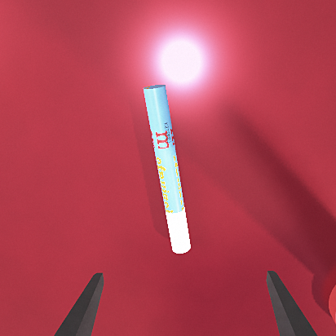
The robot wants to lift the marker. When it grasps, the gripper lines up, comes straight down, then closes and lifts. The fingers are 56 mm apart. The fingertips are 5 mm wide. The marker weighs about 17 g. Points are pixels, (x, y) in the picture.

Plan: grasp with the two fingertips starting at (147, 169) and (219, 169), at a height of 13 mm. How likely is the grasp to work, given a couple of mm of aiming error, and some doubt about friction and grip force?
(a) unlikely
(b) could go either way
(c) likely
b
